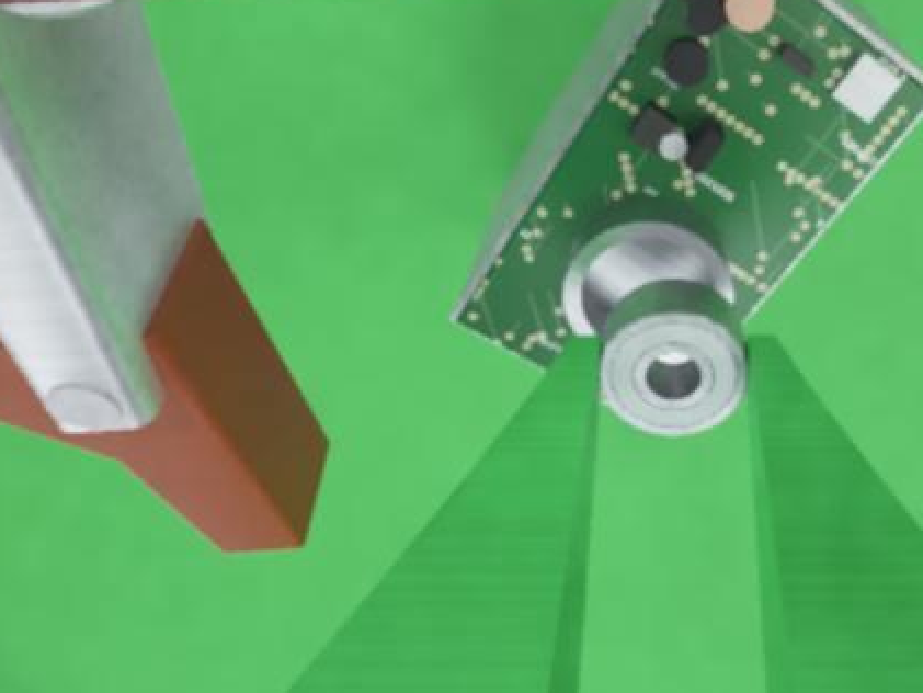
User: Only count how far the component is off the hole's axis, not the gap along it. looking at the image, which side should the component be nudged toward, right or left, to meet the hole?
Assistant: left

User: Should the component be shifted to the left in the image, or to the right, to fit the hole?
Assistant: It should be shifted to the left.

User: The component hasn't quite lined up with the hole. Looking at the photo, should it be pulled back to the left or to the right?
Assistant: It should be pulled back to the left.

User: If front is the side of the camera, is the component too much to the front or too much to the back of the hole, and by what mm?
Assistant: Too much to the back, 2 mm.
